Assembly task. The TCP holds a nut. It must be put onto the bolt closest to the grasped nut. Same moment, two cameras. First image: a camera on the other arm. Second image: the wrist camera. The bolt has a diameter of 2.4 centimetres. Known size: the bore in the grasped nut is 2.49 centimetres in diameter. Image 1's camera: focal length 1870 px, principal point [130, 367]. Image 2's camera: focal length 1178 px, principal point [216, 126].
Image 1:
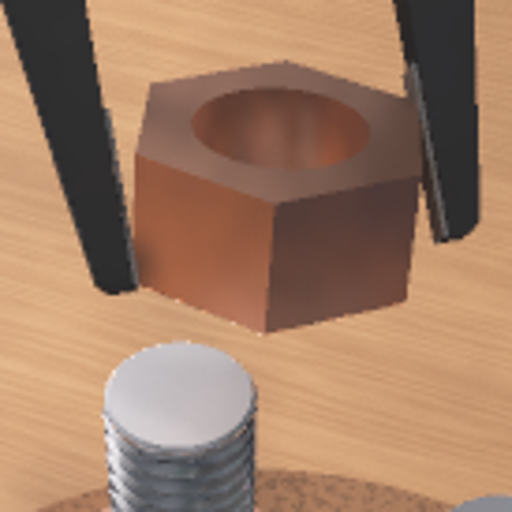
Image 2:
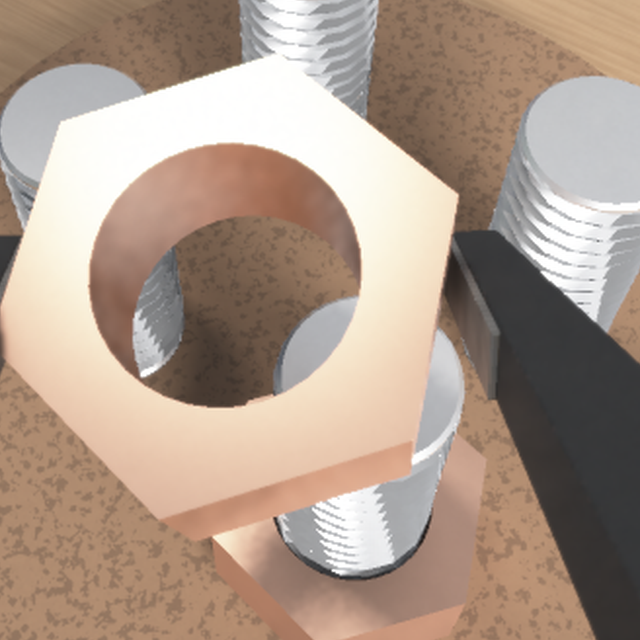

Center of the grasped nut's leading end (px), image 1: [270, 254]
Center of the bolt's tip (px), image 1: [179, 393]
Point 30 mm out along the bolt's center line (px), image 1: [175, 246]
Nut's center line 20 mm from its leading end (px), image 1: [280, 129]
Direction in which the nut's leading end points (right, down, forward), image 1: [-0.03, 0.83, 0.56]
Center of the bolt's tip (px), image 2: [370, 376]
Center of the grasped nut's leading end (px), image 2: [248, 326]
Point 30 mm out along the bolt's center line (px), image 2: [389, 256]
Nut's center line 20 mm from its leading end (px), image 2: [223, 270]
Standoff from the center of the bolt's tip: 22.4 mm
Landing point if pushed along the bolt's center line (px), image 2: [251, 408]
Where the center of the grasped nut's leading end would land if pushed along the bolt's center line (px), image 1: [268, 361]
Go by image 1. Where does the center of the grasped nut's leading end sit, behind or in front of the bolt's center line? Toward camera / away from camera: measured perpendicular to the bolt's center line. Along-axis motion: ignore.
Behind
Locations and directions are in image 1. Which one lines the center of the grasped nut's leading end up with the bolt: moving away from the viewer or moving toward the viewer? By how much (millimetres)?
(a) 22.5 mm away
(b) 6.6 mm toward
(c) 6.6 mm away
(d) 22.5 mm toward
b
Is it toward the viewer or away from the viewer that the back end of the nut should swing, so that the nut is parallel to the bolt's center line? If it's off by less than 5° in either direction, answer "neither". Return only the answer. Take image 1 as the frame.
Toward
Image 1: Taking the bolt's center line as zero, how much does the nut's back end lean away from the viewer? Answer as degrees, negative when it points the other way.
+12
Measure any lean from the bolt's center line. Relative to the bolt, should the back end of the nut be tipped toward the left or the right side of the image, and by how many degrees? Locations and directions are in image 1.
Toward the left side, 3 degrees
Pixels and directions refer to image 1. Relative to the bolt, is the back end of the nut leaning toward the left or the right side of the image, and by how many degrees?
Toward the right side, 3 degrees
